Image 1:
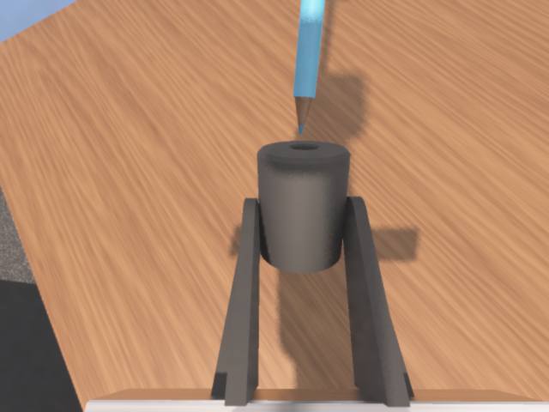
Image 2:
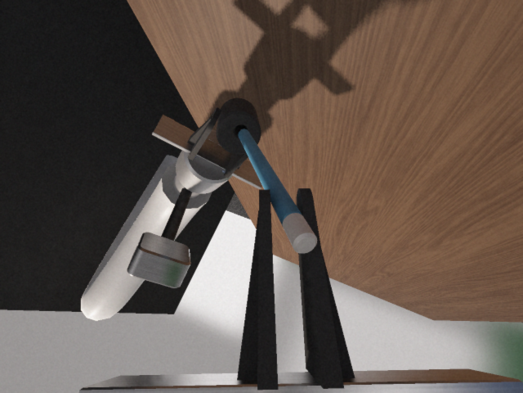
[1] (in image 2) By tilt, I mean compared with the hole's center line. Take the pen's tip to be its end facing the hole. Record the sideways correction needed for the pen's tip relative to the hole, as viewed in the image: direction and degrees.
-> Right, 7.5°
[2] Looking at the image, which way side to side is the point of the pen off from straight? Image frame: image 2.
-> Left
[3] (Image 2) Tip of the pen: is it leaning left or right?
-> Left.
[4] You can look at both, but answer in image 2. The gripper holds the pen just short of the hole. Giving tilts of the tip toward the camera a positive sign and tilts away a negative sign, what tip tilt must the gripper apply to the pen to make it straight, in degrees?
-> +3.2°
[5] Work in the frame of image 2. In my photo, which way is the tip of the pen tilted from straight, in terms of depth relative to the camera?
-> Away from the camera
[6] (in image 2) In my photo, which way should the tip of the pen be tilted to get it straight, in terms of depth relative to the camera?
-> Toward the camera
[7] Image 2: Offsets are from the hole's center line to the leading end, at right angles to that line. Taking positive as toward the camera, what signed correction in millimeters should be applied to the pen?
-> -2.8 mm
